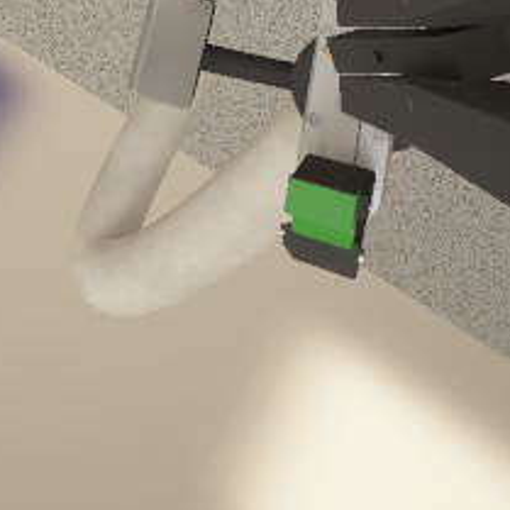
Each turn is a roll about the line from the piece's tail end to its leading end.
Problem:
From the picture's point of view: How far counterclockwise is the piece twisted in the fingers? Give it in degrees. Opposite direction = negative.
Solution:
16

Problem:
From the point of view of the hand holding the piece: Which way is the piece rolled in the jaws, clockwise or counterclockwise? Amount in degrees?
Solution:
counterclockwise, 16°

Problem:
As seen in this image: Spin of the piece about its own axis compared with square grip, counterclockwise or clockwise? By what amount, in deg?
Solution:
counterclockwise, 16°

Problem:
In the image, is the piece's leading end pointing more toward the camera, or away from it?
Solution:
away
